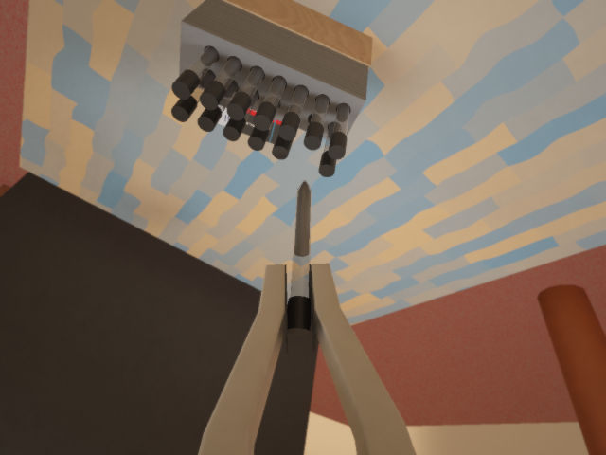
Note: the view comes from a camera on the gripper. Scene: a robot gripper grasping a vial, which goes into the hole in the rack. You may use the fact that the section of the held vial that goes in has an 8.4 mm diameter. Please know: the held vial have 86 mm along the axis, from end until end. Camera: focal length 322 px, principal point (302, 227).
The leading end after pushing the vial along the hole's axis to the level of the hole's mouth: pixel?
(319, 119)

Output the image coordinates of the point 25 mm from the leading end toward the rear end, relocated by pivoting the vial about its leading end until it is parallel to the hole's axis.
(297, 213)

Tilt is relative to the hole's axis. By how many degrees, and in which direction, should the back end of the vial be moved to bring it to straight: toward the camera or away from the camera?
4°, toward the camera

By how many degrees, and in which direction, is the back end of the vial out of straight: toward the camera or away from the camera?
4°, away from the camera

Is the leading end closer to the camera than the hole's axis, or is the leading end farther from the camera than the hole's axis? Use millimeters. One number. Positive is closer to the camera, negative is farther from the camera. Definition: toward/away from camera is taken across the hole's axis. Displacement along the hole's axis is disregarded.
1.2

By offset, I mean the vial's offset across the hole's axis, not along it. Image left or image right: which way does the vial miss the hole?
Image right

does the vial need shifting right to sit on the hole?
no

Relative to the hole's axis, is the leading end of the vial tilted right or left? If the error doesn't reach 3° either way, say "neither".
Left

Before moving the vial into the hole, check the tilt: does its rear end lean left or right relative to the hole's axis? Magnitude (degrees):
8° right

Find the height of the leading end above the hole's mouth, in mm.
65.3

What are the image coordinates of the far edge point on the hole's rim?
(313, 126)

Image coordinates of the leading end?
(304, 181)

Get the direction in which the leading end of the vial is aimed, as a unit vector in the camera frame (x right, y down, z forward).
[0.04, -0.82, 0.58]

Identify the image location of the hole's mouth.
(314, 119)

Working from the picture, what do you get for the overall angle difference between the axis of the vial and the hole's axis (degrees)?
9
